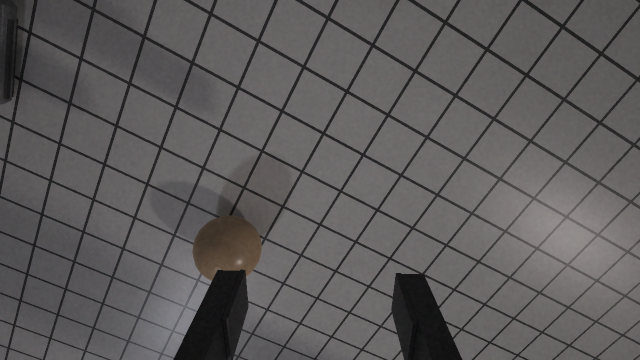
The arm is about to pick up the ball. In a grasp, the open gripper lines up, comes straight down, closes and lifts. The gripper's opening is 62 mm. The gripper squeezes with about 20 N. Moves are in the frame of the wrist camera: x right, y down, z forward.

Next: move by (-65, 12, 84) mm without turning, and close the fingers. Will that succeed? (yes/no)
yes

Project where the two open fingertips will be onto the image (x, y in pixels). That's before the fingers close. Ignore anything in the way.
(180, 264) and (270, 266)

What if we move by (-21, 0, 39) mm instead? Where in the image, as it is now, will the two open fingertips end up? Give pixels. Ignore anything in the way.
(225, 264) and (338, 266)

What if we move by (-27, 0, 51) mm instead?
(220, 258) and (326, 261)
